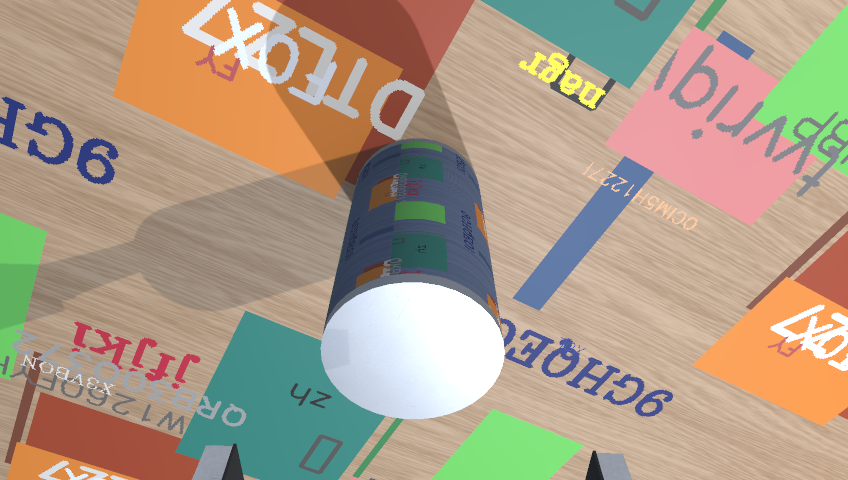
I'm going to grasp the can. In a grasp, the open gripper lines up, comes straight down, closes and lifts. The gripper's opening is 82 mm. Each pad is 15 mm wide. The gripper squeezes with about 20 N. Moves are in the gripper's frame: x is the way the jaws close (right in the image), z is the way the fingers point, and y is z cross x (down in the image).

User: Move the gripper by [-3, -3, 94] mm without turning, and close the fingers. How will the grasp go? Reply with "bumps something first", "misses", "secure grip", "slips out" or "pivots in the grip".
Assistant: slips out

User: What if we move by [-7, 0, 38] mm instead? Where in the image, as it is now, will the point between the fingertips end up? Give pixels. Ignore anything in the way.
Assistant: [391, 357]

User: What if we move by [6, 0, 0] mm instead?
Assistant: [441, 468]
